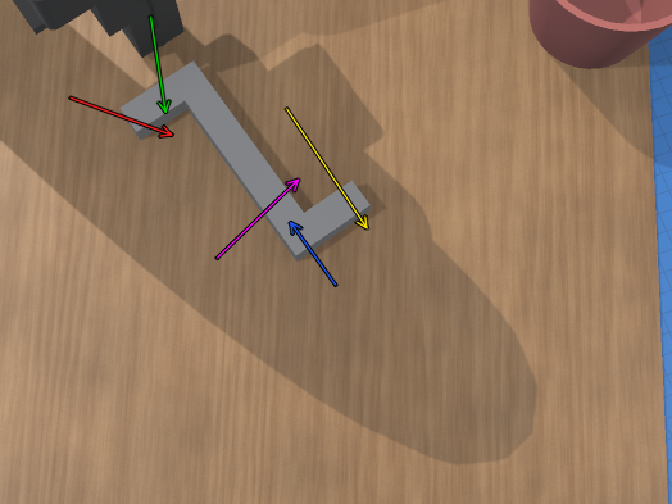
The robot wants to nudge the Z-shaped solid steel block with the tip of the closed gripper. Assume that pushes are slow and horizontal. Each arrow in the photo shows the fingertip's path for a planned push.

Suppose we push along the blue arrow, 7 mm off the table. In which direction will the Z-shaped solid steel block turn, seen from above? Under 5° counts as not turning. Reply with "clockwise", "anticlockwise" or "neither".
neither
